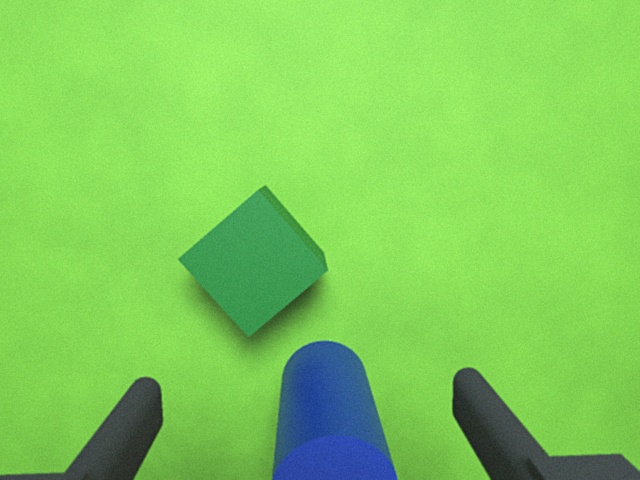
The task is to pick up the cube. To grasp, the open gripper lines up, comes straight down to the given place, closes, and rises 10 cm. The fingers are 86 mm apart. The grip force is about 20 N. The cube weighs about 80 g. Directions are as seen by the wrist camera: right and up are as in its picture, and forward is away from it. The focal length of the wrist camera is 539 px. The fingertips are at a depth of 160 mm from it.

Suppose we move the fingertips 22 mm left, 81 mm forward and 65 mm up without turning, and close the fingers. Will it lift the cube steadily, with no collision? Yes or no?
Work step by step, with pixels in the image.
Open fingertips: (166, 204) and (359, 200)
Their height above the table: 26 mm
Way in: clear.
The fingers overlap it by 19 mm from their tips.
They meet a corner or a slope.
That's too steep for friction to hold.
Answer: No
